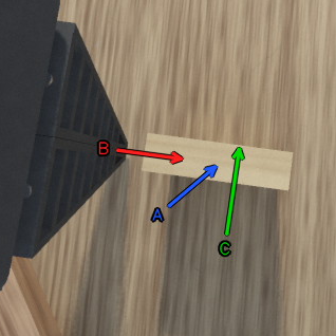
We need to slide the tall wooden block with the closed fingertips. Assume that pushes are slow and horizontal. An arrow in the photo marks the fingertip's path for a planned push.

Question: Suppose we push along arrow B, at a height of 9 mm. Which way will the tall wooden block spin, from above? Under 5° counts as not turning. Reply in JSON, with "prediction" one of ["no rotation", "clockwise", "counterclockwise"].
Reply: {"prediction": "no rotation"}
